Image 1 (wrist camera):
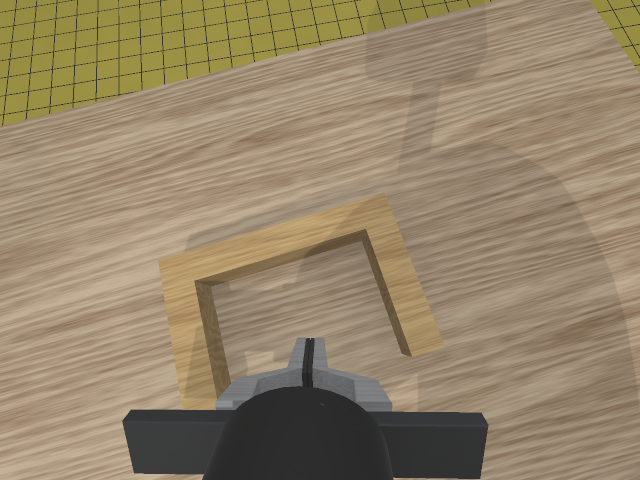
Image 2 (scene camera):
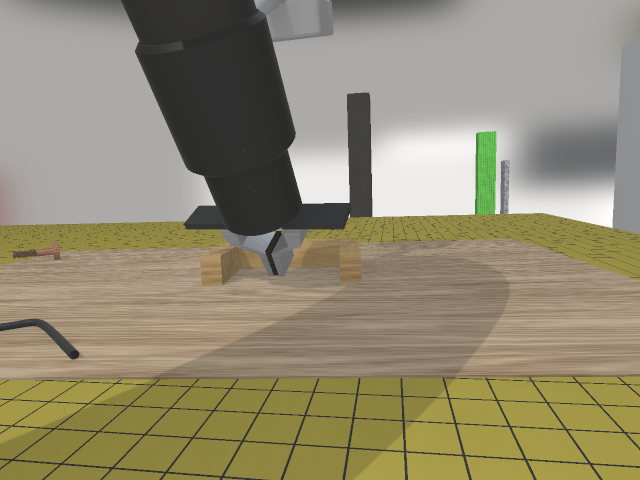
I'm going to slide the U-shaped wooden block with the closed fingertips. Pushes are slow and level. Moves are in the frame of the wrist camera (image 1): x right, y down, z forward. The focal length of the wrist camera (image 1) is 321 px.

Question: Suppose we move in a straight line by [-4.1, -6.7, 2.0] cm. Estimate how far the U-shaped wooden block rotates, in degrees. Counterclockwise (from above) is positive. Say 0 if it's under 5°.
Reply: -13
